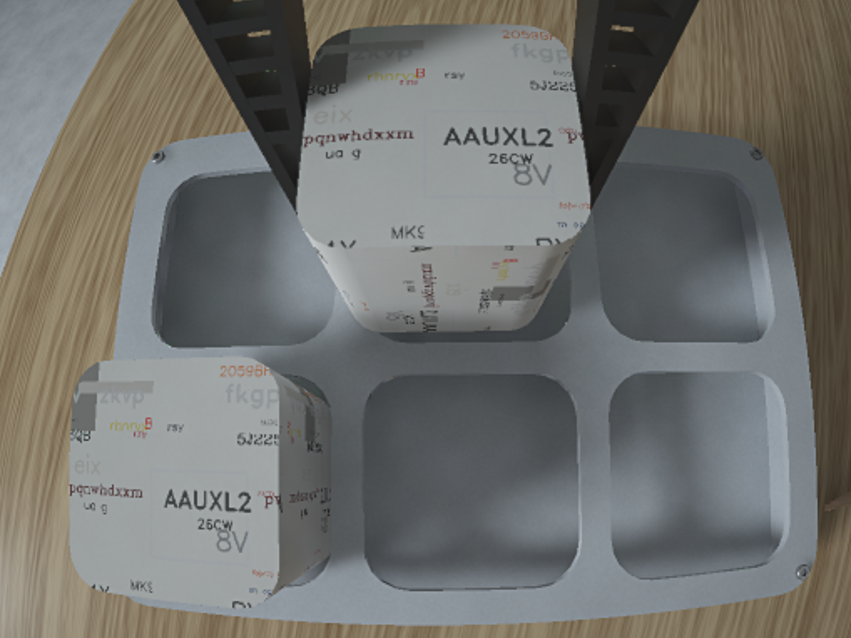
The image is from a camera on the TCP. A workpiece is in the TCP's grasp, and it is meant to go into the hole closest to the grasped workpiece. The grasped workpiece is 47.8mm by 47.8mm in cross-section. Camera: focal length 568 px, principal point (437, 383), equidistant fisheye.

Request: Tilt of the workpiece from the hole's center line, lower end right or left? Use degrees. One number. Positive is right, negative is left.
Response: 0
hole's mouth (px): (467, 243)
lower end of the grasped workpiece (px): (444, 241)
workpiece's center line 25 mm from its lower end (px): (443, 196)
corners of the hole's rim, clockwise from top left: (369, 159), (559, 158), (575, 341), (363, 343)
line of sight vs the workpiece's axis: 23°
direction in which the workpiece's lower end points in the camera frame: [0.02, 0.16, 0.99]
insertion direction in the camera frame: [0.02, 0.16, 0.99]
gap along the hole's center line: 1.2 mm
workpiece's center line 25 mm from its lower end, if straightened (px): (443, 196)
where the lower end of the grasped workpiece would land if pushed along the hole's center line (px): (444, 243)
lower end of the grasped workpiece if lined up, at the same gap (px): (467, 241)
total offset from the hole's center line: 6.1 mm
